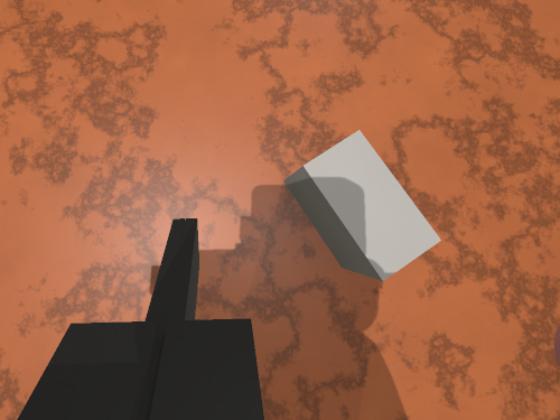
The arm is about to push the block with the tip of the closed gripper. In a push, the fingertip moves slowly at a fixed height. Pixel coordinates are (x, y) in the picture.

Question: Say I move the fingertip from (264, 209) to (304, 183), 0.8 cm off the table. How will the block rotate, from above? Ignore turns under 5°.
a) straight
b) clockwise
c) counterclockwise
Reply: b
